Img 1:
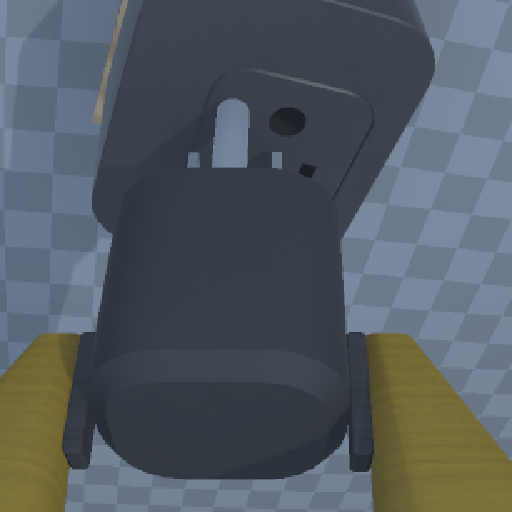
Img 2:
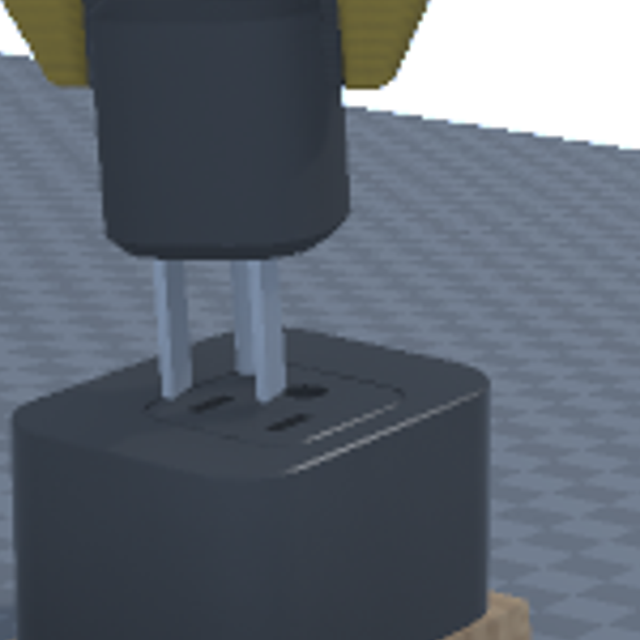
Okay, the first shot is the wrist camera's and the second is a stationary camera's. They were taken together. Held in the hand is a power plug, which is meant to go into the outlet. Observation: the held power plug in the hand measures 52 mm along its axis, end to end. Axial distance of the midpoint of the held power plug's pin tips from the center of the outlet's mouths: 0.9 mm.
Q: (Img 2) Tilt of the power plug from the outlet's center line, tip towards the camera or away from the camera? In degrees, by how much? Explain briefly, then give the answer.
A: If it were straight, the power plug would be seen about 72° from end-on
It's seen about 75° from end-on
Its back end leans 75 - 72 = 3° away from the camera, so its tip points towards the camera
=> 3° towards

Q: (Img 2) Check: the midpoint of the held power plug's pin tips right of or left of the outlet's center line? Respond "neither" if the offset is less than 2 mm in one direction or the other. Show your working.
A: Tip at [239, 384], outlet at [276, 403]
Gap along the axis ≈ 0.9 mm
Pushed straight in, it lands at [239, 391]
Its miss has a component of 36.3 px left
Scale that way ≈ 7.9 px/mm
Offset = 36.3 / 7.9 = 4.6 mm
=> left

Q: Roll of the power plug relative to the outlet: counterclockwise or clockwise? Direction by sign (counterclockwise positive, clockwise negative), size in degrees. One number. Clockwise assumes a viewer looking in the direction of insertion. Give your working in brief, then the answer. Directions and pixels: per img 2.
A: Across its tip, its midline runs from [187, 383] to [291, 385]
Matched to the outlet, that would run from [197, 378] to [282, 390]
So it's rolled about 19° counterclockwise
=> 19

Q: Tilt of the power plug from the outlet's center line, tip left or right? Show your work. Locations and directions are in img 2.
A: Tip at [239, 384]
30 mm back along its center line: [224, 155]
If it were straight, that would be at [236, 157]
The difference has a component of 13.0 px left
At about 8.0 px/mm, that's 13.0 / 8.0 = 1.6 mm
Its back end leans asin(1.6 / 30) = 3° that way, so its tip points right
=> right

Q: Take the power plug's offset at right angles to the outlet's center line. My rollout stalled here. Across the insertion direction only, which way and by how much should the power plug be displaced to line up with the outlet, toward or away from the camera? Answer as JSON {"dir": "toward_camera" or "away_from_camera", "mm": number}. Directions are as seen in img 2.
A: {"dir": "toward_camera", "mm": 5.1}

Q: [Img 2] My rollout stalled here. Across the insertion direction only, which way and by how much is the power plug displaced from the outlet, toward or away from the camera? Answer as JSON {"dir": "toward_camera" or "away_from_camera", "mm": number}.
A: {"dir": "away_from_camera", "mm": 5.1}
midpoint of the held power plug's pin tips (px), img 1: [234, 140]
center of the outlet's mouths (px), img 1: [274, 150]
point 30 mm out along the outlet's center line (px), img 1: [289, 300]
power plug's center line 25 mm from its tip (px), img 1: [227, 260]
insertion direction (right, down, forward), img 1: [-0.07, -0.80, 0.60]
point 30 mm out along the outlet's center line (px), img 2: [274, 174]
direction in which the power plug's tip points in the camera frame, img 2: [0.04, 0.98, 0.20]
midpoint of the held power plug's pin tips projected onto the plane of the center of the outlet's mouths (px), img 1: [234, 136]

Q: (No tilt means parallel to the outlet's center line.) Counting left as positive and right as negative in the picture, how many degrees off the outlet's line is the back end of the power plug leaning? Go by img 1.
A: 4°

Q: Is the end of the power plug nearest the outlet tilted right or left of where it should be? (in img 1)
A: right
